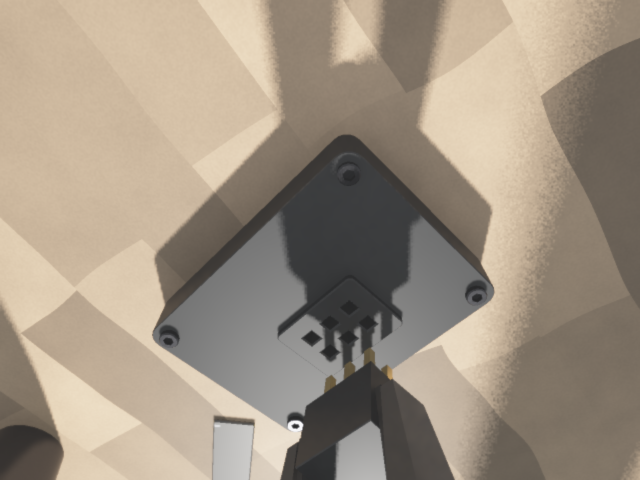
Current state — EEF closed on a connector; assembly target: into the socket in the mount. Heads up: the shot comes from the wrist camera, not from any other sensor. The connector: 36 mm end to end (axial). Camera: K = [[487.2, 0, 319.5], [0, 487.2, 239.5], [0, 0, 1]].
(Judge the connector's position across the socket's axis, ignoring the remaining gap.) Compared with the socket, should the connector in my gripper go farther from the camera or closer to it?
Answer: It should go closer to the camera.
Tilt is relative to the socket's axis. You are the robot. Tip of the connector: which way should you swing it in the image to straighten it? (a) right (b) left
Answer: b
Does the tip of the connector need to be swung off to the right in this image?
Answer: No.
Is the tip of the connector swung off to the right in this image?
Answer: Yes.
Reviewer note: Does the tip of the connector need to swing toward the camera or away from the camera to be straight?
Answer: The tip needs to swing 7° toward the camera.
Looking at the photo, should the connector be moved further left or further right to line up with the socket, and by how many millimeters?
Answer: Further left, 5.0 mm
